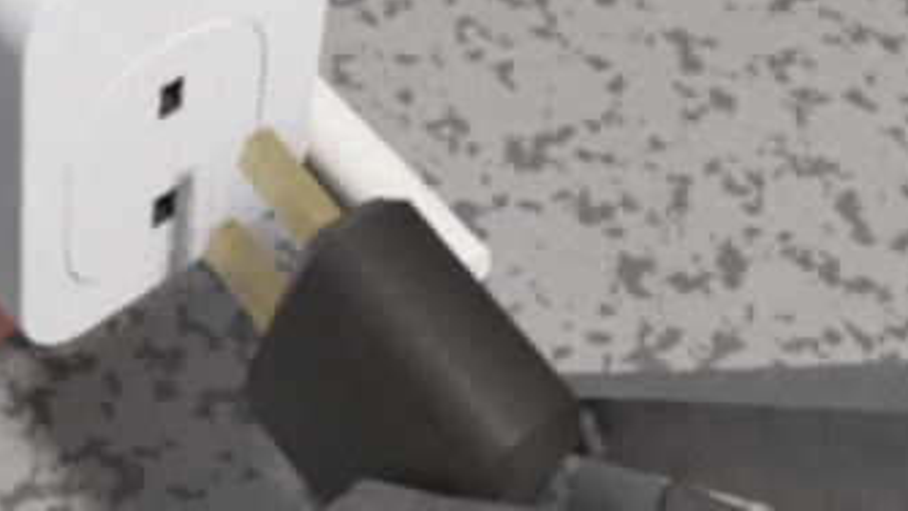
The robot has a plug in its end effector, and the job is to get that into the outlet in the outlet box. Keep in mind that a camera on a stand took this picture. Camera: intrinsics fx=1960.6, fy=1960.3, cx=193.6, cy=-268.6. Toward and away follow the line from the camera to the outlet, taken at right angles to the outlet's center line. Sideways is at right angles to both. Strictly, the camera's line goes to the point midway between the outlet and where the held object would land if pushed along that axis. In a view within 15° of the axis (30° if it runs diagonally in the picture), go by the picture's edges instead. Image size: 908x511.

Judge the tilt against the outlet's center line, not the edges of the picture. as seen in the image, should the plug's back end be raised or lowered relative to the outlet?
it should be raised.

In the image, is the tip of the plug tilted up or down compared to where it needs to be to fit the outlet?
up

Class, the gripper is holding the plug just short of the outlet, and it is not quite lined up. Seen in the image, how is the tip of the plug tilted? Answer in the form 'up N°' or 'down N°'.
up 8°

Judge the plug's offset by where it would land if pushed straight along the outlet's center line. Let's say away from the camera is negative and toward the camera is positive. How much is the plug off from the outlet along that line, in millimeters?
-2 mm

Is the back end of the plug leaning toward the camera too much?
No

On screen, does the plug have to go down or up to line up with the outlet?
Down

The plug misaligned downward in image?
No

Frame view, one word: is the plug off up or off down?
up
